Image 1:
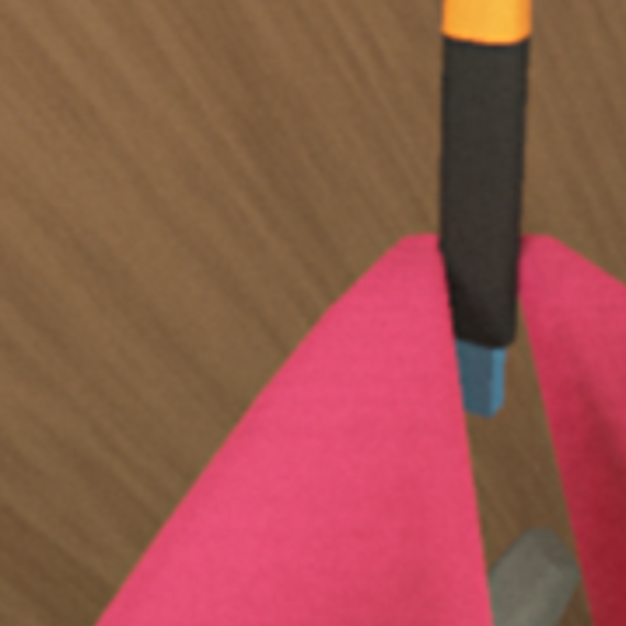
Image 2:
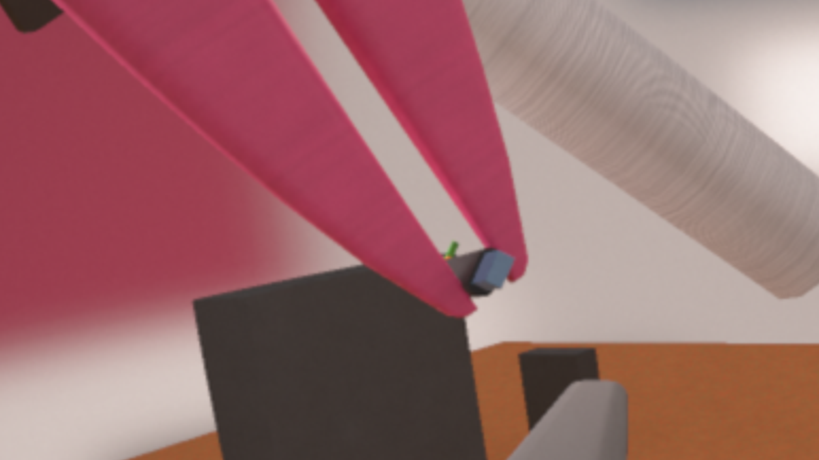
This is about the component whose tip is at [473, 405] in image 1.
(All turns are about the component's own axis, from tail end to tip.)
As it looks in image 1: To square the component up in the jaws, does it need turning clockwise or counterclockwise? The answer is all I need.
Counterclockwise

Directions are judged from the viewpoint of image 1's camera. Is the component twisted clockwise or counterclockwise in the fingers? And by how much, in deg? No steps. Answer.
29.8 degrees clockwise

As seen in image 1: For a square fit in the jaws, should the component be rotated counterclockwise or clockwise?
Counterclockwise

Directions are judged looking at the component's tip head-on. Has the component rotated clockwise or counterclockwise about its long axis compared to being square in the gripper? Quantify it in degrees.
29.8 degrees counterclockwise
